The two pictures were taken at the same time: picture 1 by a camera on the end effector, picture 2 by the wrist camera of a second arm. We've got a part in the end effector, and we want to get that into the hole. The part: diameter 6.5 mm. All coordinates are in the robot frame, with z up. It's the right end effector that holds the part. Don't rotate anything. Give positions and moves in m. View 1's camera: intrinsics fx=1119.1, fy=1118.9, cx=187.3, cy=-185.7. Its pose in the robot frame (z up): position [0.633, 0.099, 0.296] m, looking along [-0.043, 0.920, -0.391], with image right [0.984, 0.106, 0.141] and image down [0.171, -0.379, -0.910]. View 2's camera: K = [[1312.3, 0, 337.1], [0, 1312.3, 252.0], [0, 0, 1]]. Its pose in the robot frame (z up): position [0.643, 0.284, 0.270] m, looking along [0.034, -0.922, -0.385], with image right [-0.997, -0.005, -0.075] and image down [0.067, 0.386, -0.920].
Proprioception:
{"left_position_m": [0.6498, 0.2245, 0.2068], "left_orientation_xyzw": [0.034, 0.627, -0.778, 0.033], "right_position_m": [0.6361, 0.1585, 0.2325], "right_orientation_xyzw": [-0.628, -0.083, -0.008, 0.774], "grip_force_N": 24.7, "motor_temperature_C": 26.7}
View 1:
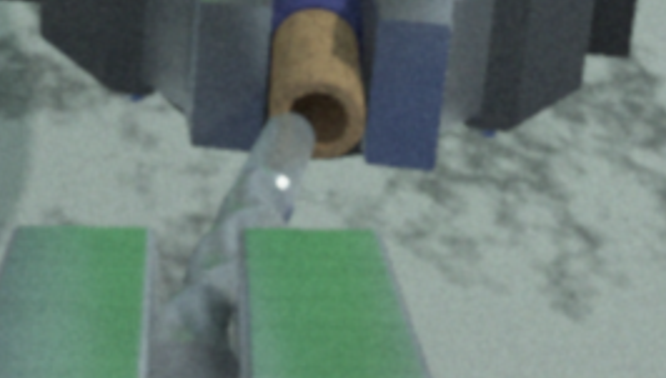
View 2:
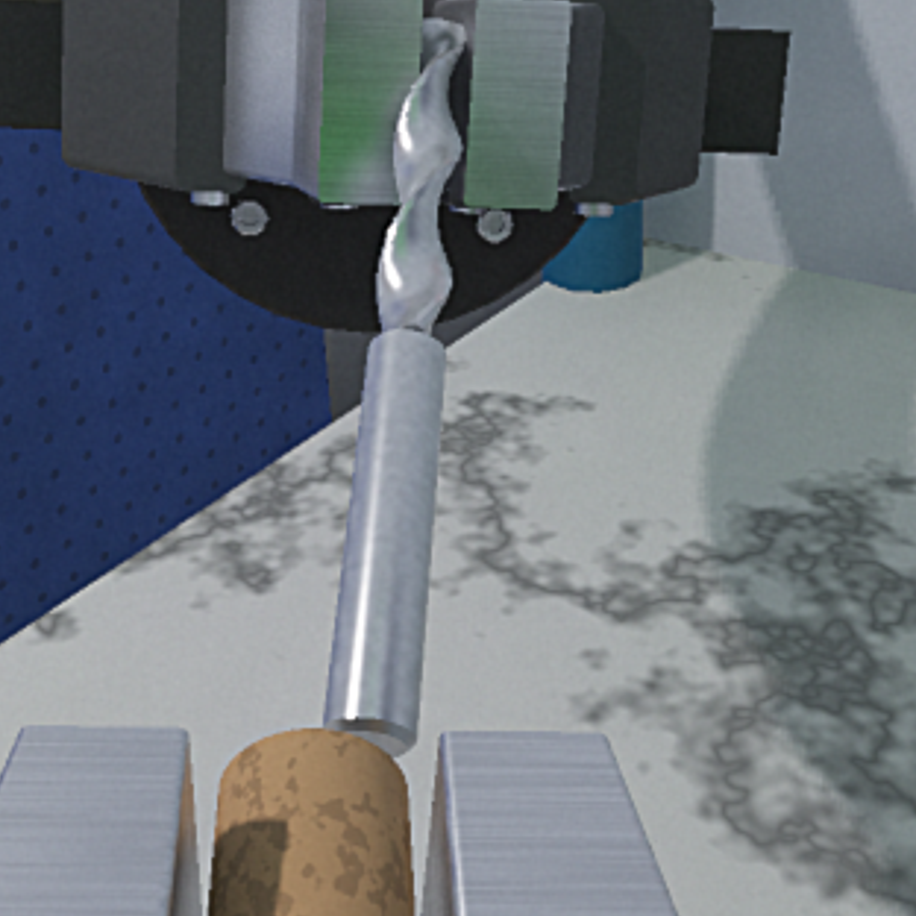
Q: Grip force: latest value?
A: 24.7 N
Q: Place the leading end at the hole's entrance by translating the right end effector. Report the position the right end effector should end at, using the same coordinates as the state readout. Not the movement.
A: [0.6397, 0.1627, 0.2329]
